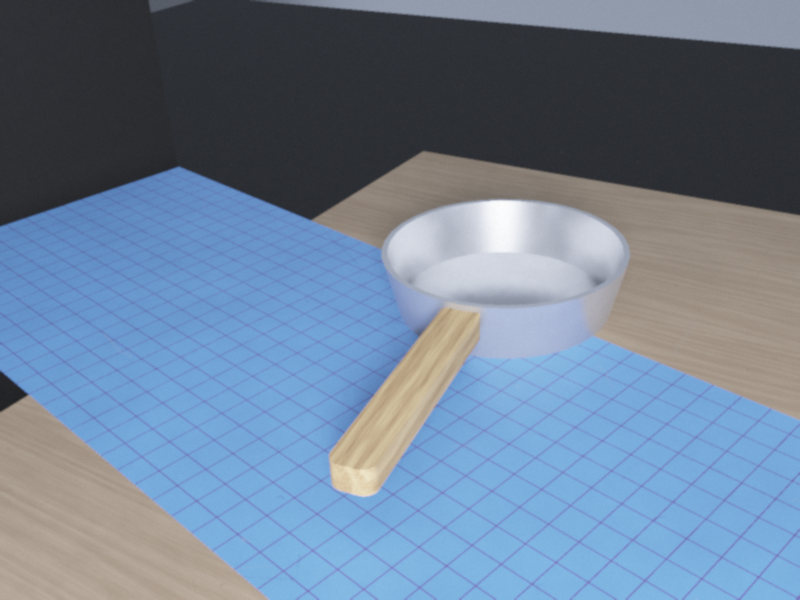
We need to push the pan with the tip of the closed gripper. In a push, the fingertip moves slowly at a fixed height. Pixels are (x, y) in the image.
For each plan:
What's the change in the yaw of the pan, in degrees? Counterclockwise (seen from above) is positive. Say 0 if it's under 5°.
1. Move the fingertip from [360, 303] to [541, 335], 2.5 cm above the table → 28
